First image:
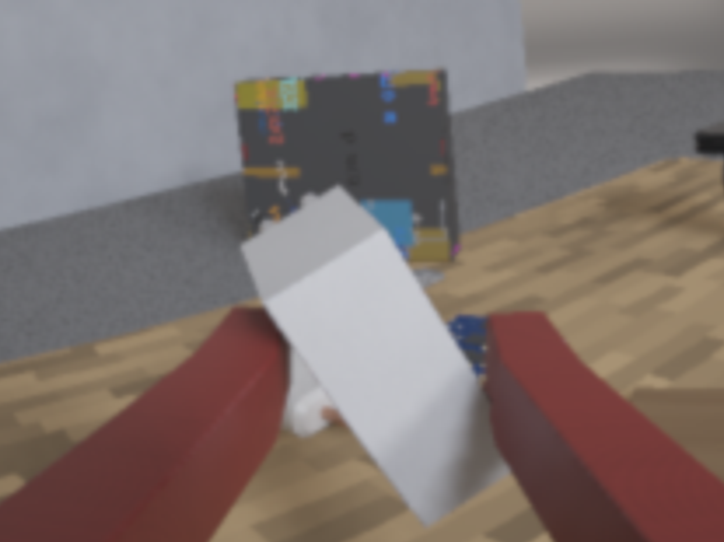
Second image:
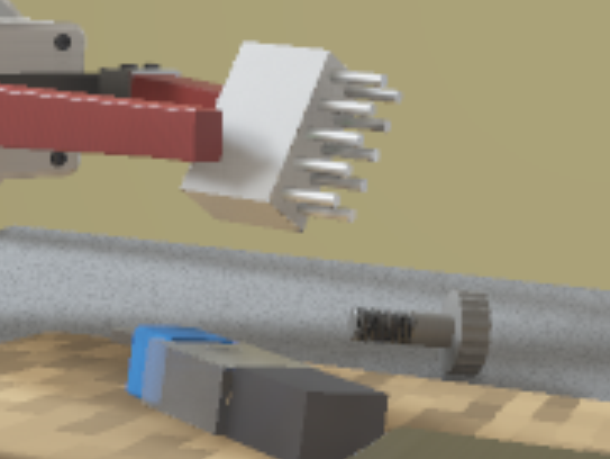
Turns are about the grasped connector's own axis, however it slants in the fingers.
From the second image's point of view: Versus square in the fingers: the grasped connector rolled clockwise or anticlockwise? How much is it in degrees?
Clockwise, 31 degrees
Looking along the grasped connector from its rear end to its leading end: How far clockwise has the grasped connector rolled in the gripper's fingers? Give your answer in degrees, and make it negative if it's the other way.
-31
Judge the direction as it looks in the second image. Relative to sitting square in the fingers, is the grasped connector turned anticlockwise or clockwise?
Clockwise
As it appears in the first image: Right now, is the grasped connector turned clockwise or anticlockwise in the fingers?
Anticlockwise
